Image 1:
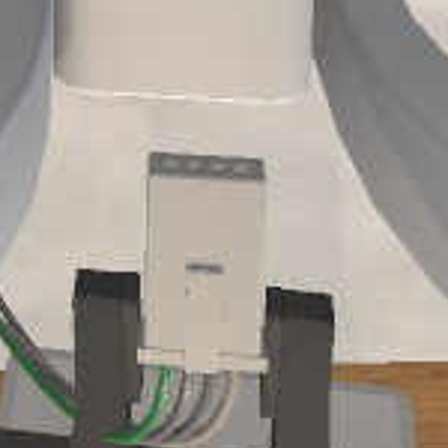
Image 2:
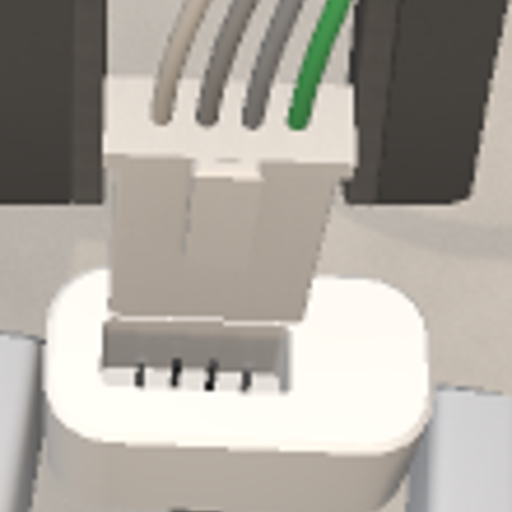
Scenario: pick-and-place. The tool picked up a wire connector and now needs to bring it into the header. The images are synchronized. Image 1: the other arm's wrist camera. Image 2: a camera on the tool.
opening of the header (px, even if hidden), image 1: [208, 72]
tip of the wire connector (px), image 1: [206, 165]
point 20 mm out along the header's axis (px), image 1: [204, 219]
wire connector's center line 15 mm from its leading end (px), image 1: [203, 274]
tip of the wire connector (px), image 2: [205, 288]
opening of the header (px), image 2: [196, 355]
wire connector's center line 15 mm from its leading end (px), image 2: [218, 196]
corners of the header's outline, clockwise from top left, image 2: [102, 316], [291, 325], [291, 394], [99, 385]
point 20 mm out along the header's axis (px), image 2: [212, 245]
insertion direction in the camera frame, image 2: [0.00, 0.48, 0.88]
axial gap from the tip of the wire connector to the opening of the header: 12.6 mm
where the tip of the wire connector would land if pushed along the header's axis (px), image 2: [196, 355]
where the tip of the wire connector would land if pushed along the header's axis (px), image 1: [208, 72]
